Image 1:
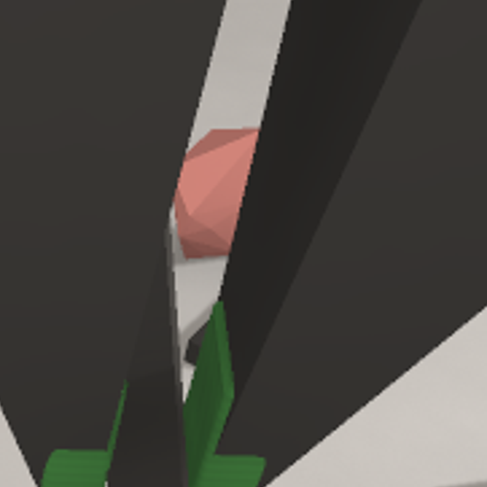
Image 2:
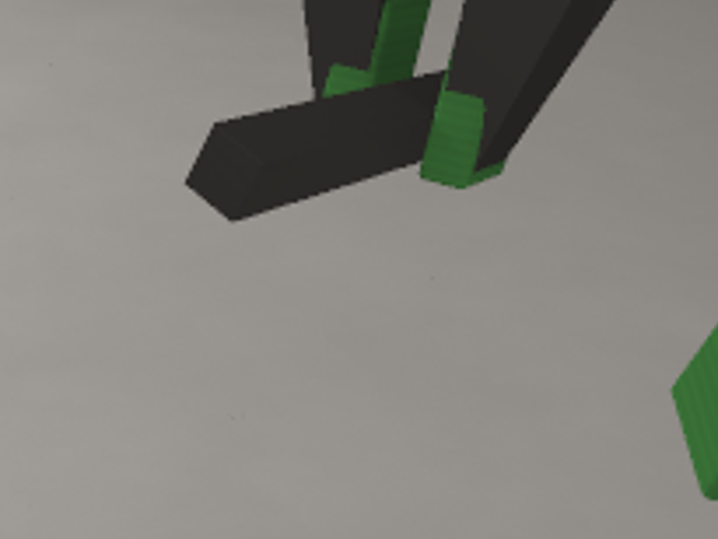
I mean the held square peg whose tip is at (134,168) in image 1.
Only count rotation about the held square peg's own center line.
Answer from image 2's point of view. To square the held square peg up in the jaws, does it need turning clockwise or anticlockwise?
Anticlockwise
